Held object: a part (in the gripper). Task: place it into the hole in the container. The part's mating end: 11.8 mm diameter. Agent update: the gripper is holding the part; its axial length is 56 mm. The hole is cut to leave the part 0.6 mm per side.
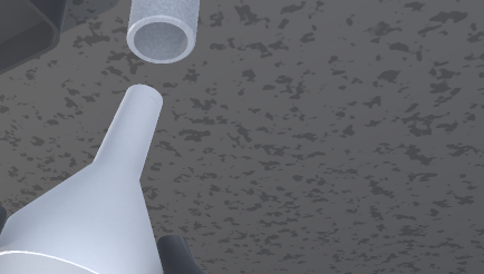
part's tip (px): x=144, y=97
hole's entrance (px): x=160, y=41
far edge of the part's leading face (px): x=143, y=109
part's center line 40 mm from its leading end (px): x=91, y=233
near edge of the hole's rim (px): x=163, y=22
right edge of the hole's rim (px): x=187, y=44
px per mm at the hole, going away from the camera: 2.9
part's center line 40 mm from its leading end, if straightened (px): x=125, y=242
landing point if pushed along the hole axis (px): x=148, y=69
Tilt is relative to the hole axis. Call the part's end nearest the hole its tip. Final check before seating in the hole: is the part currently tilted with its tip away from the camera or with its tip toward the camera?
It is tilted with its tip 2° away from the camera.
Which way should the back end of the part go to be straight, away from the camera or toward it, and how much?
Away from the camera, 2 degrees.
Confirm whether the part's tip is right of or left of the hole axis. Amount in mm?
left, 2 mm
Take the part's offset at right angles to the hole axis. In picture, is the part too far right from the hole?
No
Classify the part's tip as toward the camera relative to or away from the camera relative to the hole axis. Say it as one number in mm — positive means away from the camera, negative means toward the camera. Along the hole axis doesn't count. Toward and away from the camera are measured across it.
10
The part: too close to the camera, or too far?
Too far
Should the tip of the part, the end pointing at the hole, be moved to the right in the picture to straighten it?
No
